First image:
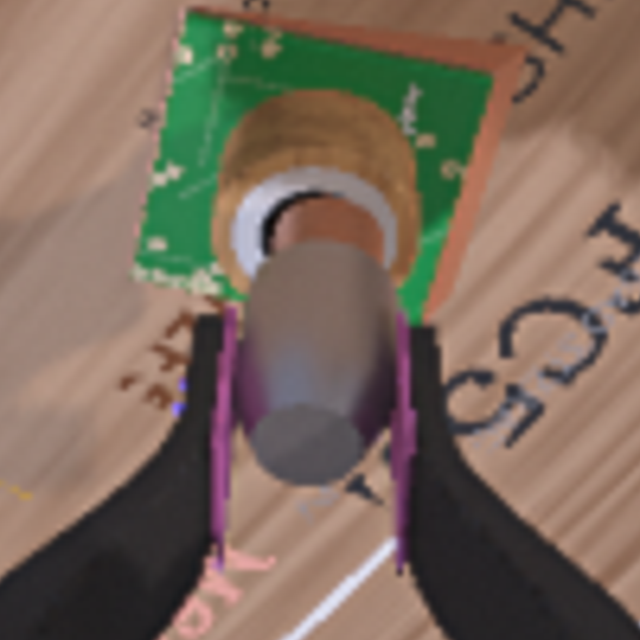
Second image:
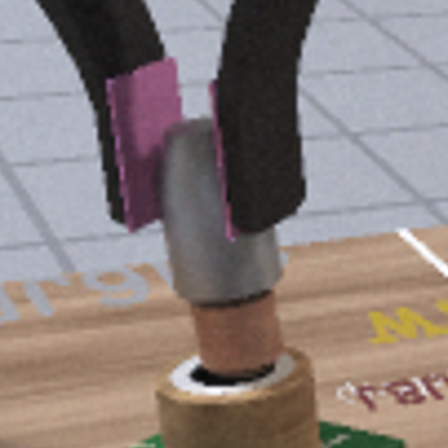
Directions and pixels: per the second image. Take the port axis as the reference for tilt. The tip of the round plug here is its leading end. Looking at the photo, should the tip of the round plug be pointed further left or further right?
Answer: It should be pointed further left.

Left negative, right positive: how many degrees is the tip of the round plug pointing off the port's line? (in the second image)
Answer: 3°

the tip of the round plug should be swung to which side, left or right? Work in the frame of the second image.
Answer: left

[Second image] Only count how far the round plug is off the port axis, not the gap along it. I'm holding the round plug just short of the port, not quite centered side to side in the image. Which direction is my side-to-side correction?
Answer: Leftward.

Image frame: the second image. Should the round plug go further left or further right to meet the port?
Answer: left

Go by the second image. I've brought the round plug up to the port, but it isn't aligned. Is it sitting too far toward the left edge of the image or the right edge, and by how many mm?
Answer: The right edge, 1.9 mm
